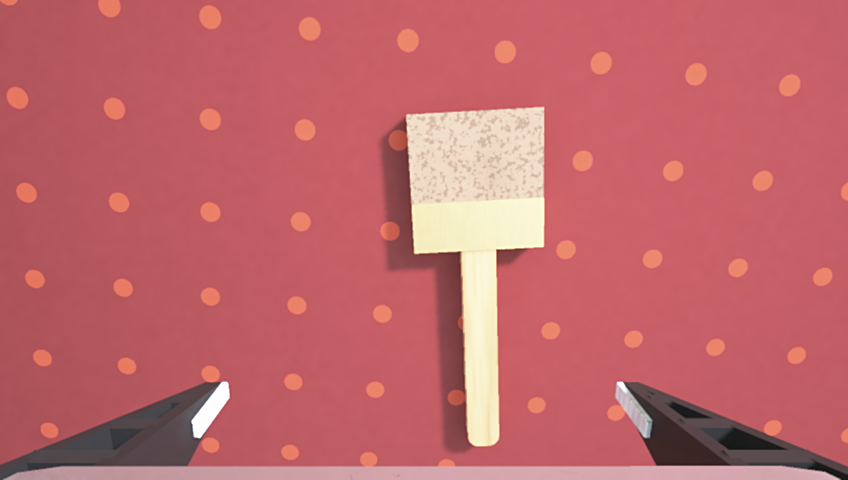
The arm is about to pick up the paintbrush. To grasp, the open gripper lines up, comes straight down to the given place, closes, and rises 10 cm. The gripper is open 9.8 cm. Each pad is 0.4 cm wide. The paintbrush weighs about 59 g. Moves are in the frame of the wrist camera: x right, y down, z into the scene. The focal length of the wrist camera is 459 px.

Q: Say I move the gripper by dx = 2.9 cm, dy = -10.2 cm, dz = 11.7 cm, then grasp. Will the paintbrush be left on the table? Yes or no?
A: No

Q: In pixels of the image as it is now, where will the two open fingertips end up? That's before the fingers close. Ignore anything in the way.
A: [384, 113] and [576, 113]

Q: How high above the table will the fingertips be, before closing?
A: 0.5 cm

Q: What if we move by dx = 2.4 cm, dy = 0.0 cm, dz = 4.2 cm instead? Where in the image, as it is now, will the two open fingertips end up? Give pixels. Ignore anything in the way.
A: [350, 349] and [634, 349]

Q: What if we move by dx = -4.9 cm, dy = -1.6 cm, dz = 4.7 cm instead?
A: [146, 300] and [422, 300]

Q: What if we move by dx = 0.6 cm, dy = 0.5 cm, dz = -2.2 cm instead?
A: [214, 449] and [691, 449]
